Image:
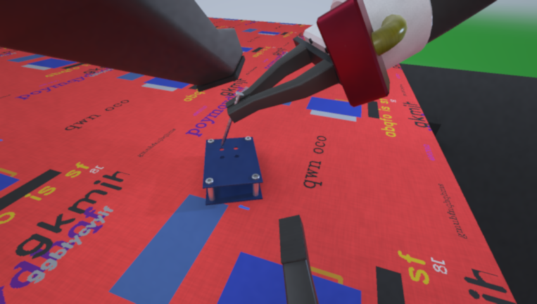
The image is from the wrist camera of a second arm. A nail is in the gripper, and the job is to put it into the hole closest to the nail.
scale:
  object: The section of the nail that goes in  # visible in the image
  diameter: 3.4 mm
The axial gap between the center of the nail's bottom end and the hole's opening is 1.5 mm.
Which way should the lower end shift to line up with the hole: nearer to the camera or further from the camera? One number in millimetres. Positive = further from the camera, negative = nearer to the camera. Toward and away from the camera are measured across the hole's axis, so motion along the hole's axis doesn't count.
-1
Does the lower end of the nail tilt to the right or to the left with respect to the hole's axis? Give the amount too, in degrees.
21° left
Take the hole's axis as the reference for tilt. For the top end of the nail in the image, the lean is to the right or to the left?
right
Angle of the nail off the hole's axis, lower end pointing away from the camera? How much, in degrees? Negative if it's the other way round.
-2
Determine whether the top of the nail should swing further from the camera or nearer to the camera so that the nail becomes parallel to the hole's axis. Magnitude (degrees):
2° nearer
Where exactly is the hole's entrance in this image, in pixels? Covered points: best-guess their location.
(221, 148)
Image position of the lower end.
(221, 147)
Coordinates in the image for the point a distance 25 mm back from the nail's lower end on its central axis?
(229, 125)
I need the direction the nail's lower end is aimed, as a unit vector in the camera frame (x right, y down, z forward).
[-0.37, 0.81, 0.45]
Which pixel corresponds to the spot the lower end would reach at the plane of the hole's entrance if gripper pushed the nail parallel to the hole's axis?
(221, 148)
